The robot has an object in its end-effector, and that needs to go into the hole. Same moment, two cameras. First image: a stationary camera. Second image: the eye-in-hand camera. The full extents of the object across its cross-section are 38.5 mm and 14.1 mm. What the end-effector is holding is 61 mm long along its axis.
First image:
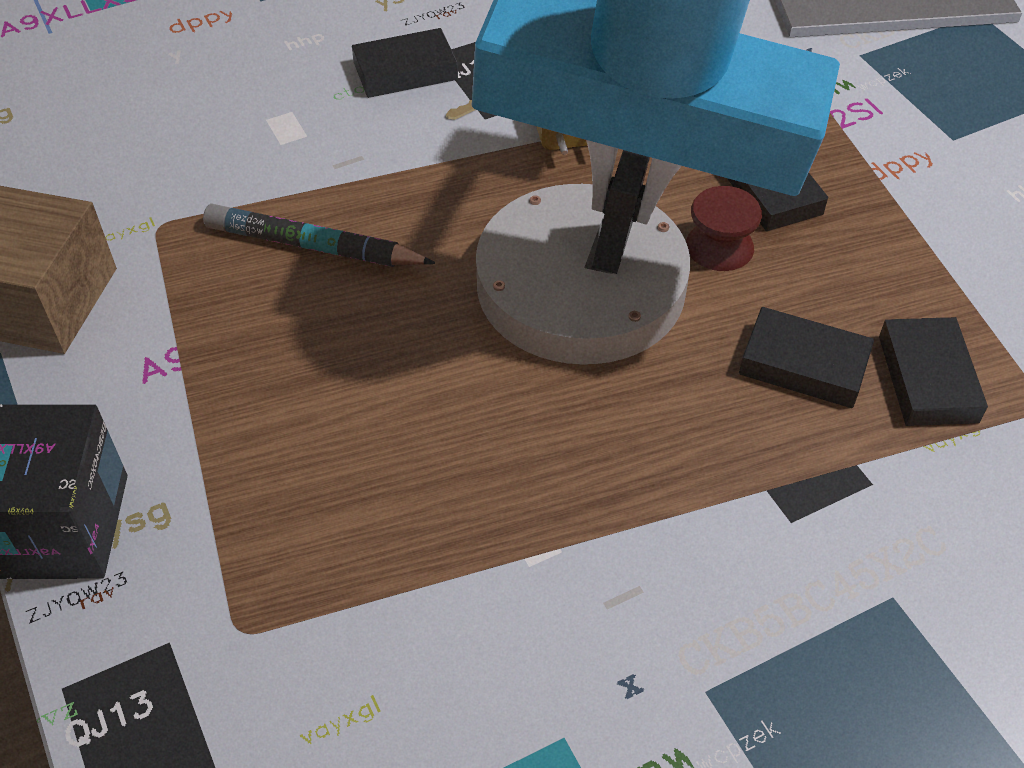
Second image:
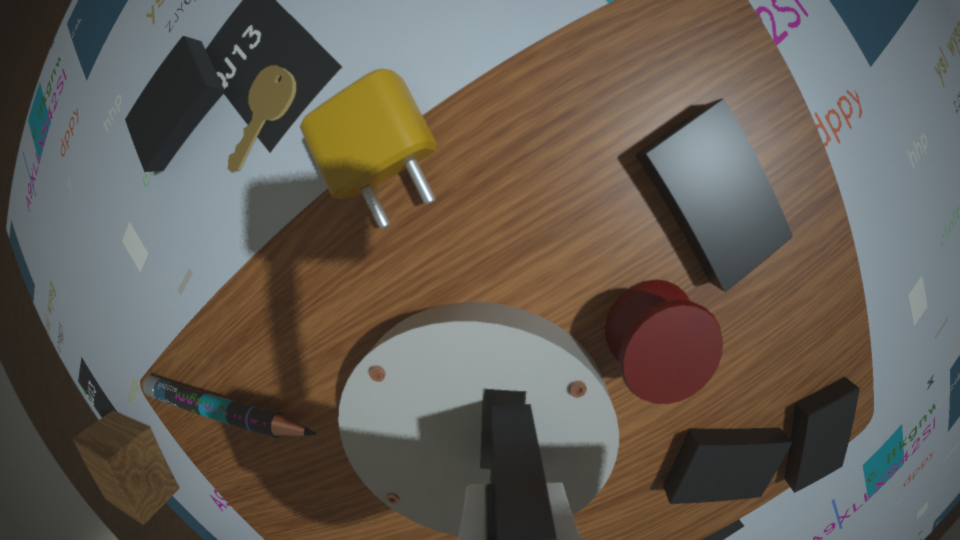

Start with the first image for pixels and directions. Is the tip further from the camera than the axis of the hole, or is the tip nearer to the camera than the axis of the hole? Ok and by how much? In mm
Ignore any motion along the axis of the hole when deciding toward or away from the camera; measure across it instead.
3.1 mm nearer
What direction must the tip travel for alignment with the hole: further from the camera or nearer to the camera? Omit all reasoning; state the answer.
further
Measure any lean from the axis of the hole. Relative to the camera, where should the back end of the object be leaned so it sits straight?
Away from the camera
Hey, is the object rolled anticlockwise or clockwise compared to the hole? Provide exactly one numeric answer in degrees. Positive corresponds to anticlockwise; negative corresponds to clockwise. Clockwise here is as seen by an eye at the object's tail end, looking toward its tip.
+1
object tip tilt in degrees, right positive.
-6
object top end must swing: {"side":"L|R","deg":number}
{"side":"L","deg":6}
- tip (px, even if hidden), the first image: [612, 246]
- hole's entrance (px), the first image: [607, 245]
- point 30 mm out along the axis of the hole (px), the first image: [610, 206]
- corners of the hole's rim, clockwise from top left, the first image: [602, 218], [630, 224], [612, 274], [584, 268]
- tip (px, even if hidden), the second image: [509, 443]
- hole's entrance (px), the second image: [501, 433]
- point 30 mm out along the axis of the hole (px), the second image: [495, 486]
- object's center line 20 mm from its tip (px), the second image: [512, 479]
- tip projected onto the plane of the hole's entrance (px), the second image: [509, 438]
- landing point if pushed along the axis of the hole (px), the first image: [611, 250]
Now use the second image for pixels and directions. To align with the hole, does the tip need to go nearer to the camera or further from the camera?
nearer
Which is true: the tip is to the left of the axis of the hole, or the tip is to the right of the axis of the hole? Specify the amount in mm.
3.2 mm right
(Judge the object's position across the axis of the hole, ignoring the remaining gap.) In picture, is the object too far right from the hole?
Yes
